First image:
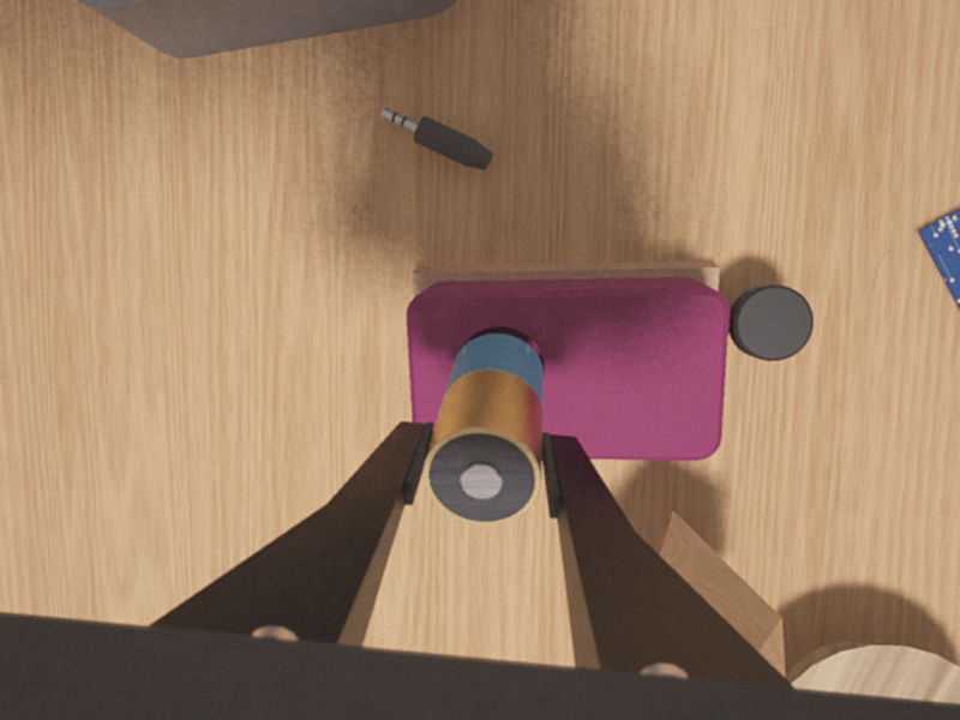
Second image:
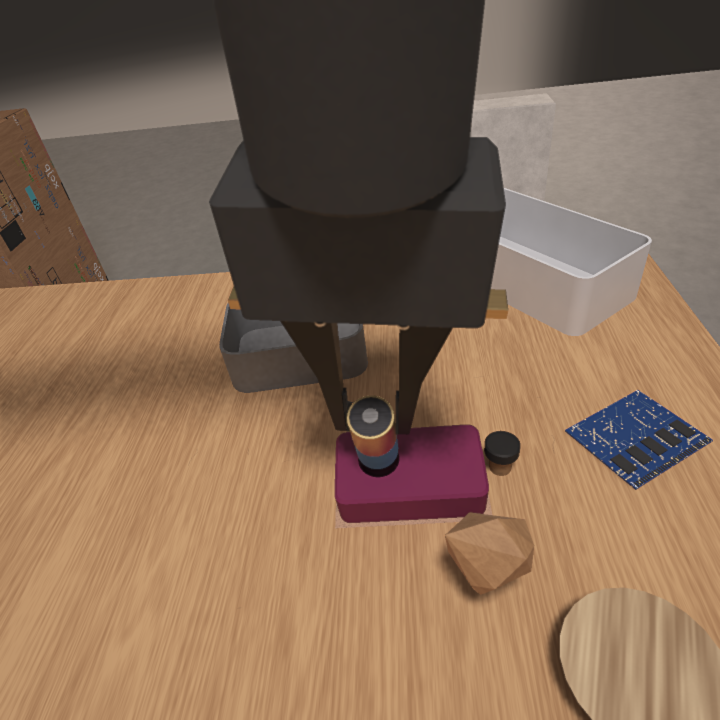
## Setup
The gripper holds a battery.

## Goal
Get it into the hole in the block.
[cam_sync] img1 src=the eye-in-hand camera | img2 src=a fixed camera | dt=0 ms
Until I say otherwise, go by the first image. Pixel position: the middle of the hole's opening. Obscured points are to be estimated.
(500, 369)
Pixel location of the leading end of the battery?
(498, 375)
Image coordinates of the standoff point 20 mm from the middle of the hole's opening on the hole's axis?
(495, 388)
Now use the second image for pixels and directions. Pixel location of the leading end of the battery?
(377, 449)
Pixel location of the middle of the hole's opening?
(378, 458)
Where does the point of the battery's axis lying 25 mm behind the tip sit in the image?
(374, 434)
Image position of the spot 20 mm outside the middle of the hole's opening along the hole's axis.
(376, 441)
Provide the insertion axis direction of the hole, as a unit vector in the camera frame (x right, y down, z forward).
[0.11, 0.67, 0.74]
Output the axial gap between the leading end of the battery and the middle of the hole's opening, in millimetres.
9.9
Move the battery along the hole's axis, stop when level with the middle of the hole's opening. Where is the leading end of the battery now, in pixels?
(378, 457)
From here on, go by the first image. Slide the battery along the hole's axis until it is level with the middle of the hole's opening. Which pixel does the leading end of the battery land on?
(500, 366)
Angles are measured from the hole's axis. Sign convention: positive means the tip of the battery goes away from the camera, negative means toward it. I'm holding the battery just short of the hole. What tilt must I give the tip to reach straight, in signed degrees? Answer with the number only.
11
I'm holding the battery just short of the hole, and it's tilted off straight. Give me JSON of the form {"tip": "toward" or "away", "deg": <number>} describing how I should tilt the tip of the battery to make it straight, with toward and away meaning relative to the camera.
{"tip": "away", "deg": 11}
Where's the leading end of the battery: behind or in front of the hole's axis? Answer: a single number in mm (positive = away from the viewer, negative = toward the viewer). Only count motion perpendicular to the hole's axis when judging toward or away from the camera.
-0.9
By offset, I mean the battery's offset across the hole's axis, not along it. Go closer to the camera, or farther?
Farther.
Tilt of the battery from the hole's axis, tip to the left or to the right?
left
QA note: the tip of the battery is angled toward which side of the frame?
Left
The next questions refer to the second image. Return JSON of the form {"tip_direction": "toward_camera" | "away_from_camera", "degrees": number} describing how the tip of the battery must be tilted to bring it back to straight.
{"tip_direction": "toward_camera", "degrees": 12}
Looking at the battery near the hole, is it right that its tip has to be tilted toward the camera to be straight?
Yes
